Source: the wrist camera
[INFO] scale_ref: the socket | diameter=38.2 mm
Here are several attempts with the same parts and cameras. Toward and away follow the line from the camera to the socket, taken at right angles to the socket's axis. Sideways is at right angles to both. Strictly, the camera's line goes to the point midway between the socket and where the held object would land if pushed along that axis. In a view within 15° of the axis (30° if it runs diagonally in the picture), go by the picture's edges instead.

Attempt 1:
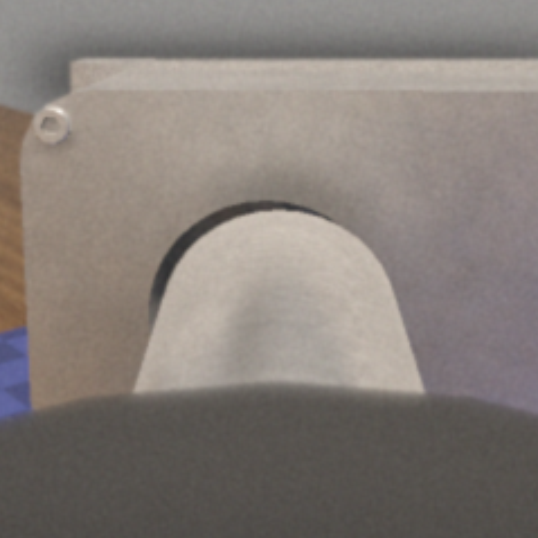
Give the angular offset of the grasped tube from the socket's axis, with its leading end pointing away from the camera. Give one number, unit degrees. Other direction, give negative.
-4

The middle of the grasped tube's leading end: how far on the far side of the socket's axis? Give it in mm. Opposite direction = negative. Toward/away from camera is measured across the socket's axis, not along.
-3

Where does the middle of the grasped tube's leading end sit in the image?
(279, 322)

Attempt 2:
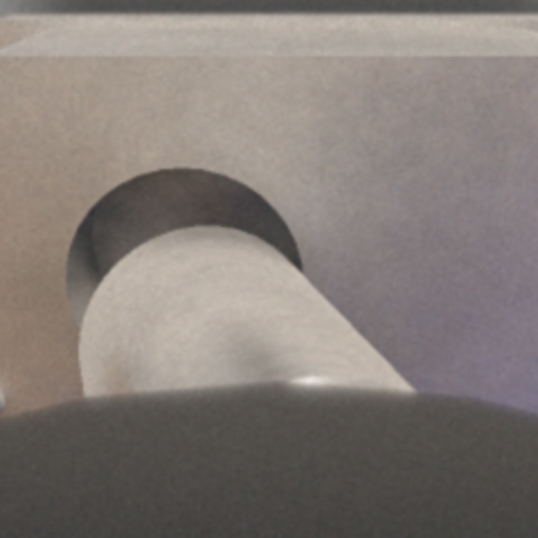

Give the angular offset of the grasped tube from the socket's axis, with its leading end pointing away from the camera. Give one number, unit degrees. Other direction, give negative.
7

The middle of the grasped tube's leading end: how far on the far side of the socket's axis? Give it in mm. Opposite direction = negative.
3

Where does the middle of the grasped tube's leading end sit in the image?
(200, 341)

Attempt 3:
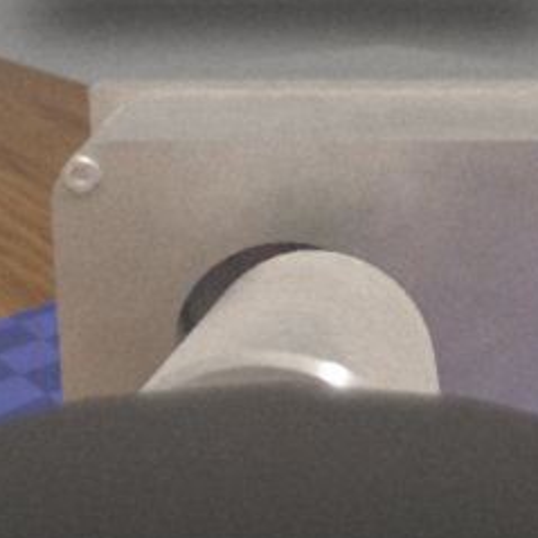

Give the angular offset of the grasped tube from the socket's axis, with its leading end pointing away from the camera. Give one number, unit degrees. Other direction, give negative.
11

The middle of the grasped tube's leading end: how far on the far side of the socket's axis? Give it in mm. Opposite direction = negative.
-6

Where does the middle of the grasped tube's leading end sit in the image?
(316, 366)

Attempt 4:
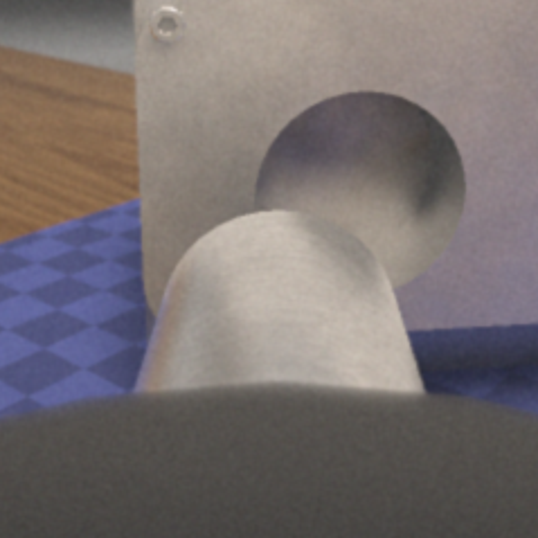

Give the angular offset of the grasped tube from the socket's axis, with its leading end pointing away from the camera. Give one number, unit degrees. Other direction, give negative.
4

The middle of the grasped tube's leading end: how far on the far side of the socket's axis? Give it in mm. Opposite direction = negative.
2

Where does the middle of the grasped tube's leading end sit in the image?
(279, 322)

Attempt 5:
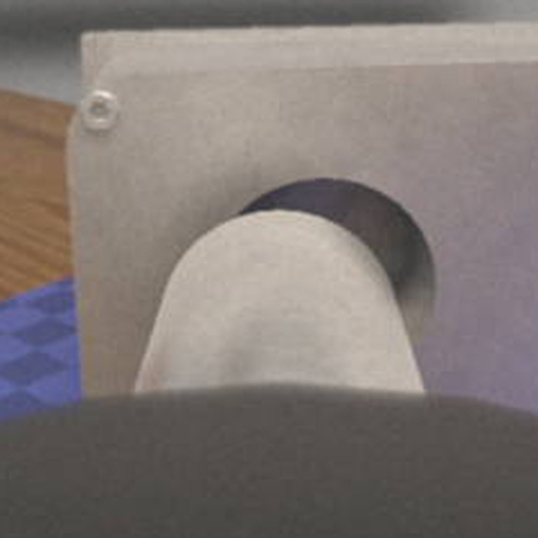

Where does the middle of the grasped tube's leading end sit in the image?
(279, 322)

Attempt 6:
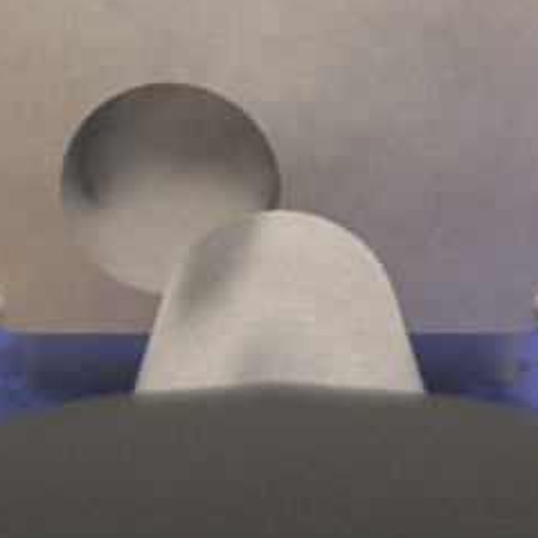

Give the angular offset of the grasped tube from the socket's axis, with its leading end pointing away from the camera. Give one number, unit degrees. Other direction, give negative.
0

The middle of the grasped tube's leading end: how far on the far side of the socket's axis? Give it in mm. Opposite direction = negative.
9

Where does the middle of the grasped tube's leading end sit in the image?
(279, 322)

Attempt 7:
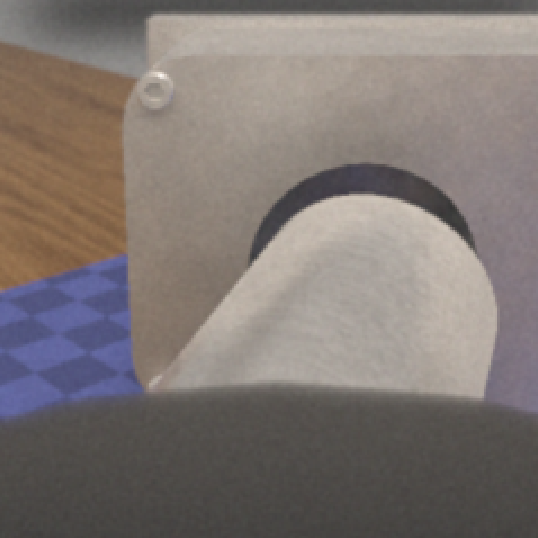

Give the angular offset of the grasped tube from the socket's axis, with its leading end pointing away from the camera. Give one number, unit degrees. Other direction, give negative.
-1

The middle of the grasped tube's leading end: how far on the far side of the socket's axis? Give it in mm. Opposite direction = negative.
-2

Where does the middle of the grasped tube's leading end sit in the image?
(373, 306)

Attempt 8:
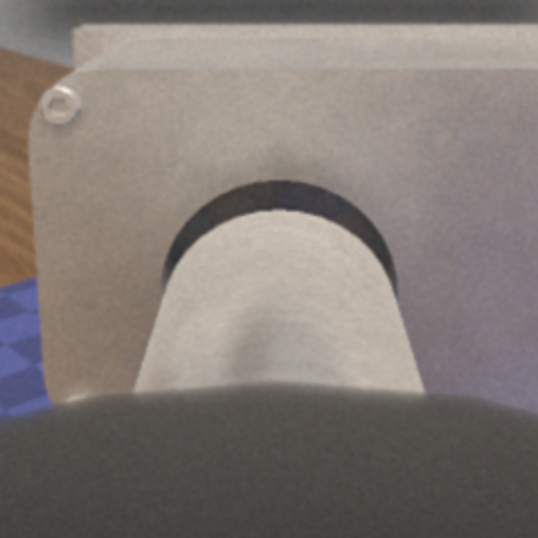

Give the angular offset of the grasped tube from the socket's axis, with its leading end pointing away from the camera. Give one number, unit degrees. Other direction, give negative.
0

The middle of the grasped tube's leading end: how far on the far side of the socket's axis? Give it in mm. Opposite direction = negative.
0

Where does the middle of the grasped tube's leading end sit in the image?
(279, 322)
